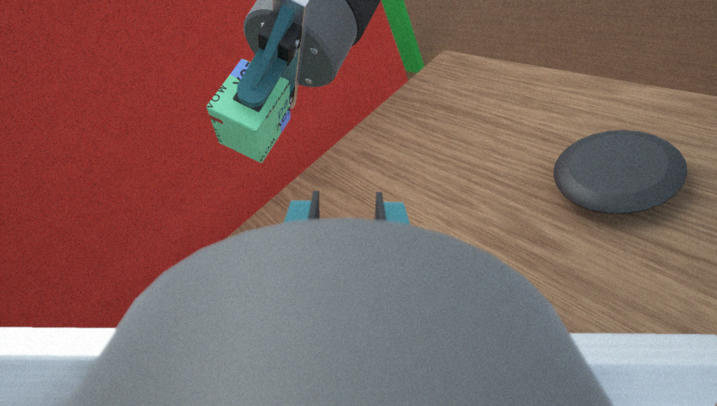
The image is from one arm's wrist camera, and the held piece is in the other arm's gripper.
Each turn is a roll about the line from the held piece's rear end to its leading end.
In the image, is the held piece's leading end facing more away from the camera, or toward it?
toward
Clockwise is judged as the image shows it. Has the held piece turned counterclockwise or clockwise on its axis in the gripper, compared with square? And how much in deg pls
counterclockwise, 6°
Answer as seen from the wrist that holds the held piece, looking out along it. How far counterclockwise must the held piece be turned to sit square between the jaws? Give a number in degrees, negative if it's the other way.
6
